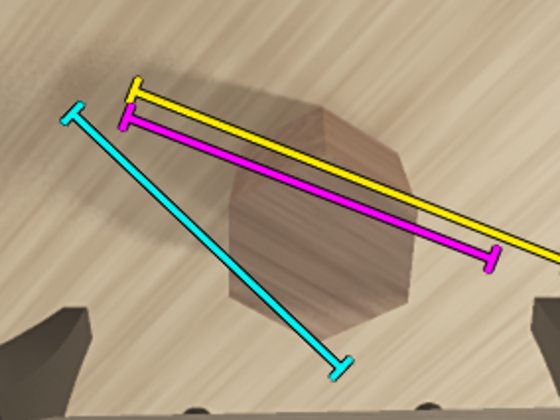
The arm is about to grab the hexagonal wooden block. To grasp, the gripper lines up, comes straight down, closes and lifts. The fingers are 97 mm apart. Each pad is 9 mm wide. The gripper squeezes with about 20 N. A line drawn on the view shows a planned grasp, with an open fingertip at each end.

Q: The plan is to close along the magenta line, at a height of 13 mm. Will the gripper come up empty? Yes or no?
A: No
